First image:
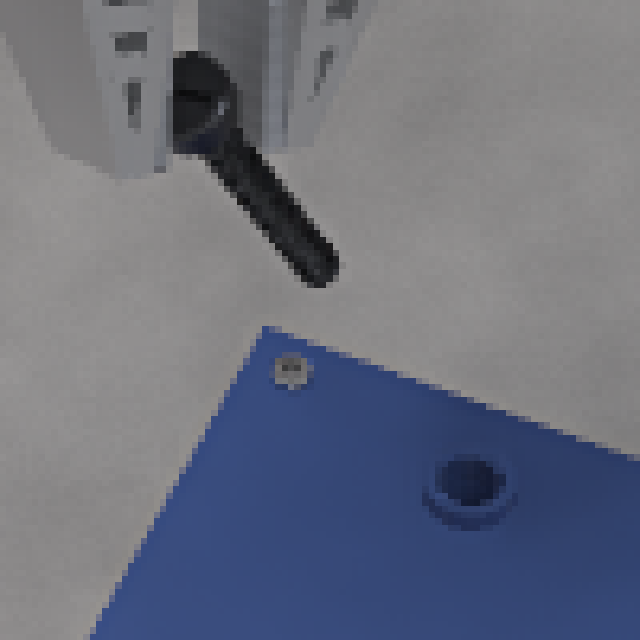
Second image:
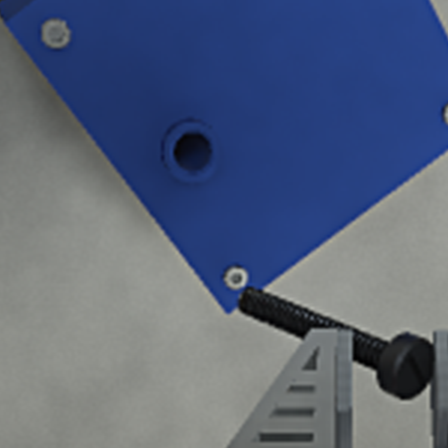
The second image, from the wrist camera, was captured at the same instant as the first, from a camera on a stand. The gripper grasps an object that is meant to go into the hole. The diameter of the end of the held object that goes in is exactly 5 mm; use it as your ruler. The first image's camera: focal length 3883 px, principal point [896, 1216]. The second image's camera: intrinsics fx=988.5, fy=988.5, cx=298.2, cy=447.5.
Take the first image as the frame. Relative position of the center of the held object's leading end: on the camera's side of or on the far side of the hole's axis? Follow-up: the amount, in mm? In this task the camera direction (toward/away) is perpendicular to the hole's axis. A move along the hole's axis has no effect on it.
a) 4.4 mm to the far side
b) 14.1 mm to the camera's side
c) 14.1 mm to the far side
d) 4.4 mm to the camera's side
c
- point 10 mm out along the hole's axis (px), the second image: [205, 166]
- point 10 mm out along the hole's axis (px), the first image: [472, 418]
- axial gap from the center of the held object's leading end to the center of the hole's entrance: 15.9 mm
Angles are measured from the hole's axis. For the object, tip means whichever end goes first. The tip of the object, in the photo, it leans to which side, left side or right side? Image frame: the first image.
right
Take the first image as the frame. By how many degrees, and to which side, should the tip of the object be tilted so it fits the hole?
20° to the left
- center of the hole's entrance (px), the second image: [193, 152]
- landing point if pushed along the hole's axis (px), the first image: [319, 367]
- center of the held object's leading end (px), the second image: [247, 300]
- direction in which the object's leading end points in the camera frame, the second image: [-0.67, -0.36, 0.65]
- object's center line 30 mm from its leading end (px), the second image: [376, 353]
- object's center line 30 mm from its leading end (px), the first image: [213, 133]
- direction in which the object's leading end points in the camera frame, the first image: [0.21, 0.21, 0.95]
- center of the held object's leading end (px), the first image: [320, 268]
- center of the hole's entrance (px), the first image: [469, 477]
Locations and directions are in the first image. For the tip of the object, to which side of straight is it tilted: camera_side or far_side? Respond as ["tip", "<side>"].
["tip", "far_side"]
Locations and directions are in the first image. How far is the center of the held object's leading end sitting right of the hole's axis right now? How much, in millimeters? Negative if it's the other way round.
-16.6
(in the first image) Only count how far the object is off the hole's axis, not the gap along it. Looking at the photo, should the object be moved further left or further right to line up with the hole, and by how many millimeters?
Further right, 16.6 mm
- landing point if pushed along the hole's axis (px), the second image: [226, 270]
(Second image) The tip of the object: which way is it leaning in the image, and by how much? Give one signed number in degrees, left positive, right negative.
25°
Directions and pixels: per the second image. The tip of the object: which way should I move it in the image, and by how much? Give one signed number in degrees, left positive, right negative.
-25°
